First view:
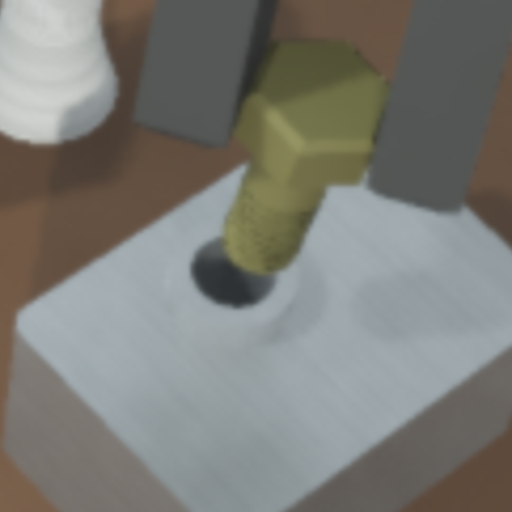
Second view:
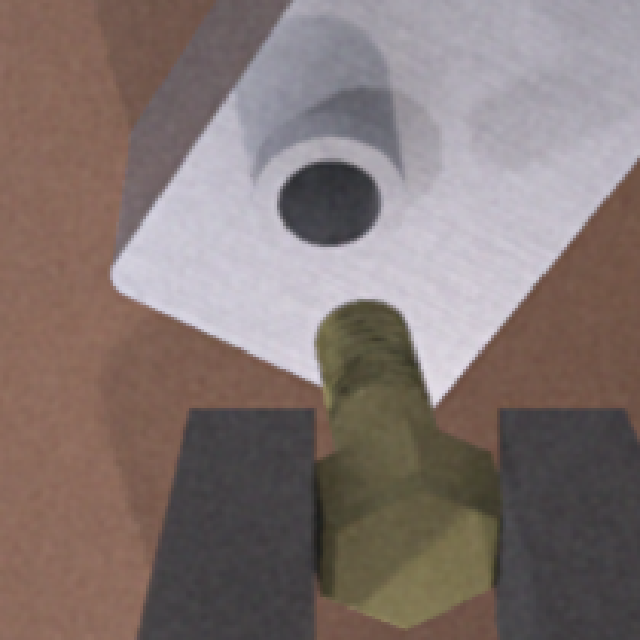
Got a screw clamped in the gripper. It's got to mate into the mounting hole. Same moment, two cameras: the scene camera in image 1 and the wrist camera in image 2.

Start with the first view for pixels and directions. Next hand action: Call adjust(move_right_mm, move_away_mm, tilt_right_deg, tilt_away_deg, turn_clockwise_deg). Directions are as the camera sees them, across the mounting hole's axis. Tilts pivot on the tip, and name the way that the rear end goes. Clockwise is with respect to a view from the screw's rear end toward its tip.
adjust(-2.2, 5.9, -6, 0, 0)
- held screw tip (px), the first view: (259,242)
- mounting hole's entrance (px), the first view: (234,271)
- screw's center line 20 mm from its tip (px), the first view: (300,146)
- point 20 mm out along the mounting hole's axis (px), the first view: (256,178)
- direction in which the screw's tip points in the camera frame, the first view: [-0.18, 0.51, 0.84]
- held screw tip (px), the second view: (361,336)
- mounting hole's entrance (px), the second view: (329,203)
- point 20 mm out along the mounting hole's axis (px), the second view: (336,318)
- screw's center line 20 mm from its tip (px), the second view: (394,472)
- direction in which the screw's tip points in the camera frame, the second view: [-0.13, -0.47, 0.87]
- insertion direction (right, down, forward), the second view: [-0.03, -0.48, 0.88]
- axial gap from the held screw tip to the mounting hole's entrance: 15.5 mm
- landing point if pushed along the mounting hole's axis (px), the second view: (355,247)
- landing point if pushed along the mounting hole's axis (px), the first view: (242,312)

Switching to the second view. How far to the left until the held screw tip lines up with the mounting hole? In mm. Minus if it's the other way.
2.4
